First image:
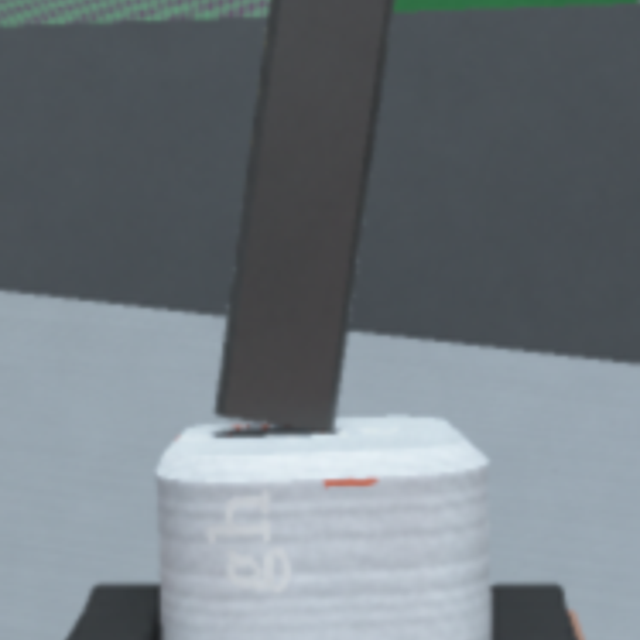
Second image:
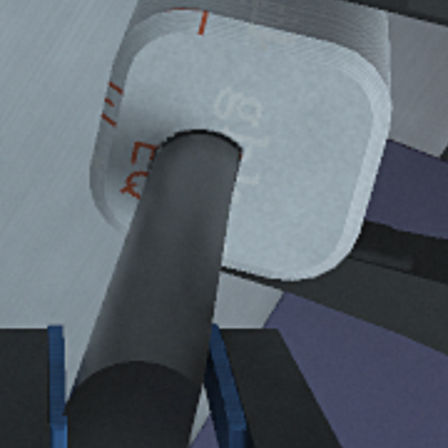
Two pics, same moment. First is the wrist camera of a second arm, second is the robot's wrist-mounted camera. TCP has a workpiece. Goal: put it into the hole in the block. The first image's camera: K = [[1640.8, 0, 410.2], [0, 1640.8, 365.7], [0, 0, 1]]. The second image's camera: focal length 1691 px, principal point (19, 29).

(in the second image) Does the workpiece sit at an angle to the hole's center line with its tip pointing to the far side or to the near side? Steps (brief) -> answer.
Tip at (199, 184)
50 mm back along its center line: (167, 325)
If it were straight, that would be at (150, 408)
The difference has a component of 81.0 px to the near side
At about 9.67 px/mm, that's 81.0 / 9.67 = 8.4 mm
Its tail end leans asin(8.4 / 50) = 10° that way, so its tip points to the far side
Answer: Far side
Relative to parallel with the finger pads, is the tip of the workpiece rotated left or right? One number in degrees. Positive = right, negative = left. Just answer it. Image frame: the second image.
9
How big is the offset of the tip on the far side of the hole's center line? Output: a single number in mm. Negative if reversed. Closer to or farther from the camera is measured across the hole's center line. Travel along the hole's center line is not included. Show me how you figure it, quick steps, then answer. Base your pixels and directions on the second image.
The second image: tip at (199, 184), hole at (201, 179)
The first image: tip at (274, 421), hole at (276, 432)
Let g be the gap along the axis, d the offset away from the second image's camera, and s the offset to the right in the second image
s ≈ -0.1 mm
In the second image it looks 0.6 mm out along the axis: 0.41 g + 0.91 d = 0.6
In the first image it looks 1.1 mm out along the axis: 0.99 g - 0.11 s = 1.1
Solving: g = 1.1 mm, d = 0.2 mm
Answer: 0.2
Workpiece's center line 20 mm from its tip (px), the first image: (301, 223)
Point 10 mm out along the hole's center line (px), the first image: (273, 333)
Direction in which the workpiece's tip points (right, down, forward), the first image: [-0.14, 0.99, 0.05]
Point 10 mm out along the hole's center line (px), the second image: (193, 215)
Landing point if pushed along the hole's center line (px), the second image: (200, 180)
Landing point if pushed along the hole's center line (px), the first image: (274, 432)
